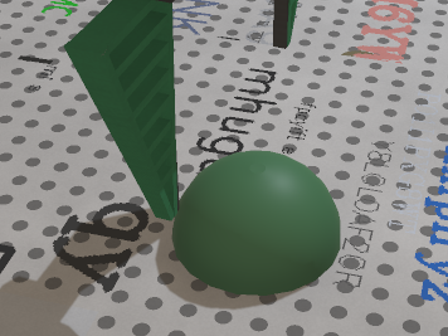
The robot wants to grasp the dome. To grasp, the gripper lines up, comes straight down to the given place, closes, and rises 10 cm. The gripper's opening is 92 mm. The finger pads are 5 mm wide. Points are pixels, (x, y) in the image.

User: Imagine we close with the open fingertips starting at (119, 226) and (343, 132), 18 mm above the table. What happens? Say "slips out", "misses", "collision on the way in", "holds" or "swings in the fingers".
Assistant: slips out
